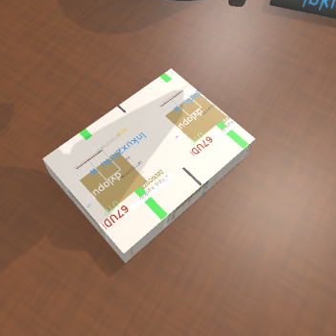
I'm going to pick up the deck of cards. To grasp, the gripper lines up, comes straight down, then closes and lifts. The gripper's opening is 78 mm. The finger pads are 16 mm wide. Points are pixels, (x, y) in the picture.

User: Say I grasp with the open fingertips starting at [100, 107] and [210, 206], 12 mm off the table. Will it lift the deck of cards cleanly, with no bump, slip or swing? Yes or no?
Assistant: Yes
